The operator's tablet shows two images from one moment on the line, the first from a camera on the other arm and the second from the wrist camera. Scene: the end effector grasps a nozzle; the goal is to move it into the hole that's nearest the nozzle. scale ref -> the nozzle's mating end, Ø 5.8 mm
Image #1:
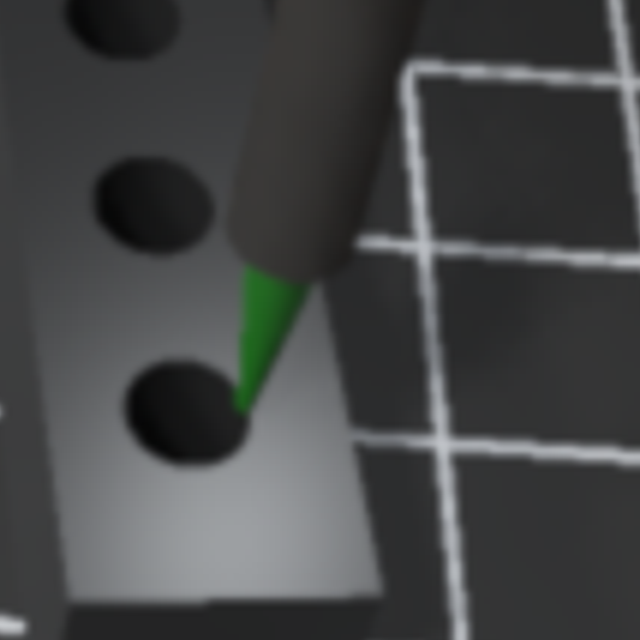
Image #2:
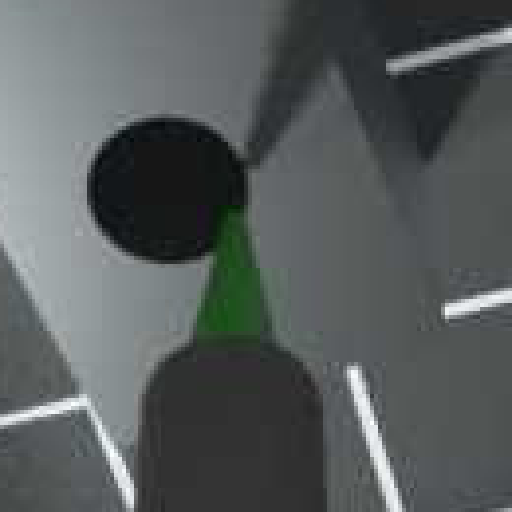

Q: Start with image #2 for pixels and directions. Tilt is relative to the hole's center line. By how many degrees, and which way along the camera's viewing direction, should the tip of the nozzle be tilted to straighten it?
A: 2° toward the camera
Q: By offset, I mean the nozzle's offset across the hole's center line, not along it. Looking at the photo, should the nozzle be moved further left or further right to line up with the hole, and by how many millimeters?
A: Further left, 3.9 mm
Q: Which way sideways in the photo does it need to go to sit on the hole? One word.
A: left
